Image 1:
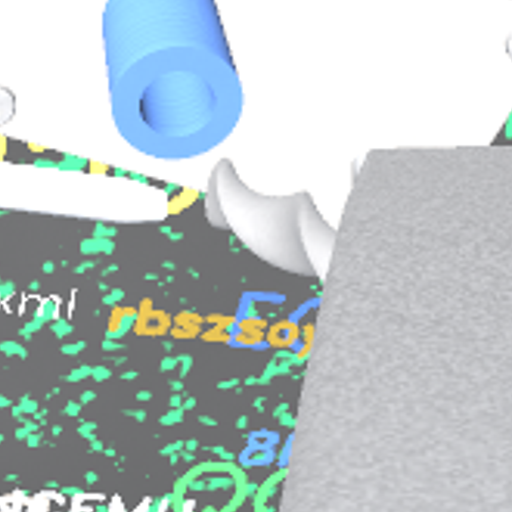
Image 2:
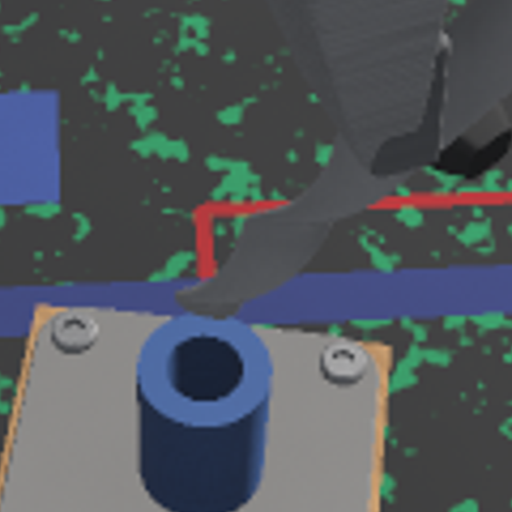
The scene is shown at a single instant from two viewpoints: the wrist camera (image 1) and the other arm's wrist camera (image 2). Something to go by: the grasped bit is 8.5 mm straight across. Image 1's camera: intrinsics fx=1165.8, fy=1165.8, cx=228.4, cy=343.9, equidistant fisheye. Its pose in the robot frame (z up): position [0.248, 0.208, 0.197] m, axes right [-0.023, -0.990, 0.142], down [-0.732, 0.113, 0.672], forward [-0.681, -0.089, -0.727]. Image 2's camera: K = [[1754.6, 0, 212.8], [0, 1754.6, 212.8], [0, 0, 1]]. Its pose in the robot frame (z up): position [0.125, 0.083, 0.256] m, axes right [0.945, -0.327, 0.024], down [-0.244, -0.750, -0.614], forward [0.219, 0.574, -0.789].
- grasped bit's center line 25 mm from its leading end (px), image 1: [314, 240]
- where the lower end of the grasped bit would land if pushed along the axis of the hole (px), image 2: [203, 389]
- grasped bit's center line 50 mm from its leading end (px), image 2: [436, 96]
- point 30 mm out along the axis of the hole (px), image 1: [206, 242]
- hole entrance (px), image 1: [177, 104]
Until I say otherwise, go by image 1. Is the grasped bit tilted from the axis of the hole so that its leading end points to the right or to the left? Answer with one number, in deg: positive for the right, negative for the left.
-18
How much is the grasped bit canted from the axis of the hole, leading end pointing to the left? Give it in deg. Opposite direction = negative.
18
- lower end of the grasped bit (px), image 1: [220, 192]
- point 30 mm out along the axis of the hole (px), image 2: [209, 226]
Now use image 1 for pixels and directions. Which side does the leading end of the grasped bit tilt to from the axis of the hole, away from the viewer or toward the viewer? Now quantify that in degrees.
away, 19°
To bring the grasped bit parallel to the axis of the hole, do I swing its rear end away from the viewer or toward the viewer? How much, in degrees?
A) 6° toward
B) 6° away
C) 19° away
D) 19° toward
C
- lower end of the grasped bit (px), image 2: [206, 303]
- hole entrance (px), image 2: [204, 368]
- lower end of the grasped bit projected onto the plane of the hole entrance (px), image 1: [200, 109]
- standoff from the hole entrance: 19 mm
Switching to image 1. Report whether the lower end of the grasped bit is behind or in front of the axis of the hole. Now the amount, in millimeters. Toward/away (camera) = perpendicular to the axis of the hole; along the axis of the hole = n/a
behind, 2 mm
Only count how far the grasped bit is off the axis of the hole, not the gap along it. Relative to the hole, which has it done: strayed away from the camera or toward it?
away
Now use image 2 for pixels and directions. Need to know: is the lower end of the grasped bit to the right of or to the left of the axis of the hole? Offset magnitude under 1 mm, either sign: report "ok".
ok
